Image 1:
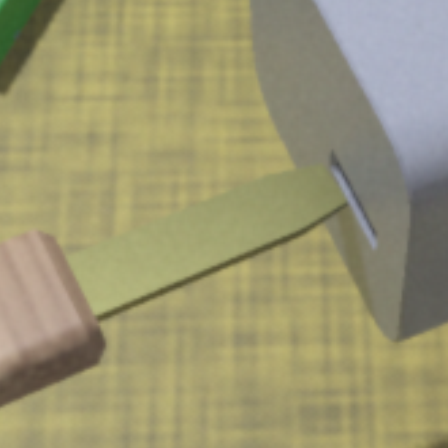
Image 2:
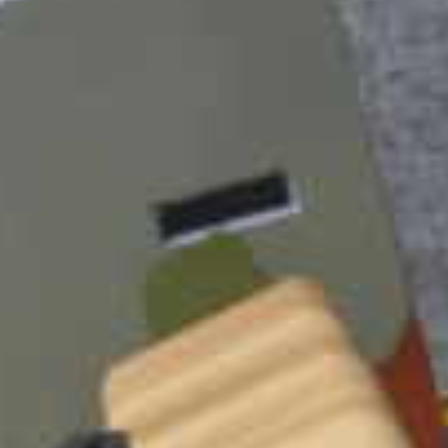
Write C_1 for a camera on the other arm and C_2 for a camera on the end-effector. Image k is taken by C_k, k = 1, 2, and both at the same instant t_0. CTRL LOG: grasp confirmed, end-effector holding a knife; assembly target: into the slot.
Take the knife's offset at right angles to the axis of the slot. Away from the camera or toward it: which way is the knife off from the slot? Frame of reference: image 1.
away

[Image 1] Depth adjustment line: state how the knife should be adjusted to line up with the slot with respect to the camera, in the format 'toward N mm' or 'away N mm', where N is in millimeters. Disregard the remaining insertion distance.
toward 5 mm

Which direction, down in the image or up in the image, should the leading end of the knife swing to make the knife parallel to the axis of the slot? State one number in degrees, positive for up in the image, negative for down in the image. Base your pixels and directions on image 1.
-2

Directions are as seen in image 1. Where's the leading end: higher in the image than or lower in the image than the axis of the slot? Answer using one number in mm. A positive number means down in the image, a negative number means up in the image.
-3

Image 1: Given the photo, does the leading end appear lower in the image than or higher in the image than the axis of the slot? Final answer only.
Higher

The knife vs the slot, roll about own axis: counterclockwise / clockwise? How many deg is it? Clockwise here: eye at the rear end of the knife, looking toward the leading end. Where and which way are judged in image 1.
Counterclockwise, 12°
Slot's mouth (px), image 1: [352, 198]
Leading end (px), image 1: [335, 183]
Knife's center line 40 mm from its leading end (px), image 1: [72, 292]
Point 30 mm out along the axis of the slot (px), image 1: [150, 273]
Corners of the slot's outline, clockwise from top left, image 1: [332, 153], [373, 231], [373, 244], [332, 167]
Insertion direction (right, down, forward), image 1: [0.89, -0.35, 0.28]
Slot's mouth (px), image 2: [224, 207]
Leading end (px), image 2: [187, 249]
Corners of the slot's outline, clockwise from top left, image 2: [156, 209], [284, 174], [293, 206], [166, 241]
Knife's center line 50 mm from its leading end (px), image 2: [235, 398]
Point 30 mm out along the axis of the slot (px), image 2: [241, 286]
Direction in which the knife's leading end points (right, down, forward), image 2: [0.07, -0.24, 0.97]
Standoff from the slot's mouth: 0 mm
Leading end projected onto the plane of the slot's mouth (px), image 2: [187, 248]
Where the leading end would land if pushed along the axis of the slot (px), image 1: [337, 182]

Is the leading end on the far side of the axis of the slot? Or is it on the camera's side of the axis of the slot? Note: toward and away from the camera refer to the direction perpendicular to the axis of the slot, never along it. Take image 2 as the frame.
Far side

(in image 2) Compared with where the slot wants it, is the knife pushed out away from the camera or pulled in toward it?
Pushed out

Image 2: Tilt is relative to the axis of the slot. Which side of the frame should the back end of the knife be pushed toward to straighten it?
Left

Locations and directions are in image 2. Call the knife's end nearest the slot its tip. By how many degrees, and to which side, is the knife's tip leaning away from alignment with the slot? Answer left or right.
3 degrees, left
